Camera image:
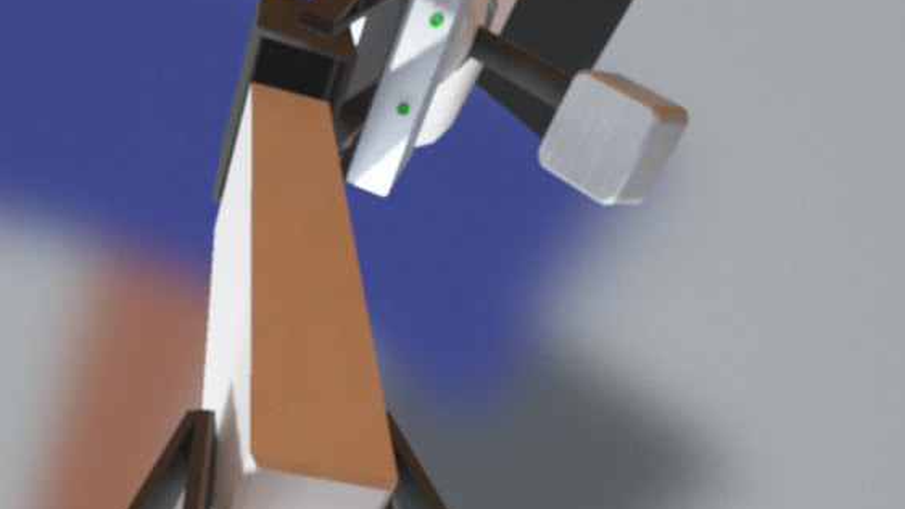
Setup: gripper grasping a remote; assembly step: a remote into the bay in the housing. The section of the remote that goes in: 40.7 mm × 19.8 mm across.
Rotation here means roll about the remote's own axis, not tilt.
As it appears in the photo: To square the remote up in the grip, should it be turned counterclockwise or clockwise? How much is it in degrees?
counterclockwise, 15.2°
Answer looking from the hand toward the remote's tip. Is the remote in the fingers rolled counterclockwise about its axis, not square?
no
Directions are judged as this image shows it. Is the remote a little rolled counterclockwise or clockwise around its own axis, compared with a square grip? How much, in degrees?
clockwise, 15.2°
